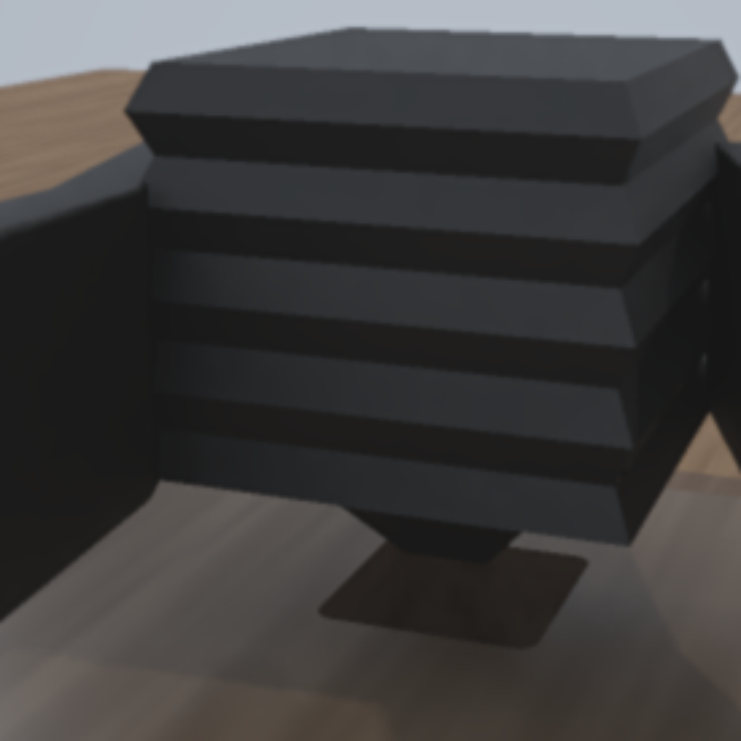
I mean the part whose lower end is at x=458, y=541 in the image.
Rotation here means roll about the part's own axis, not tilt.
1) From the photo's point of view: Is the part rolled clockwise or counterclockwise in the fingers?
Clockwise
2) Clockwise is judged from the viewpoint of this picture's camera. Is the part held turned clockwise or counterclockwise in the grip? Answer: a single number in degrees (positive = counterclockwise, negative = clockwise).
-19.3
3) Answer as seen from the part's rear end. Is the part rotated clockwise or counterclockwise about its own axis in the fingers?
Clockwise
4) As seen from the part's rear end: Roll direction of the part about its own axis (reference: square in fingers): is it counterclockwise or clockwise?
Clockwise
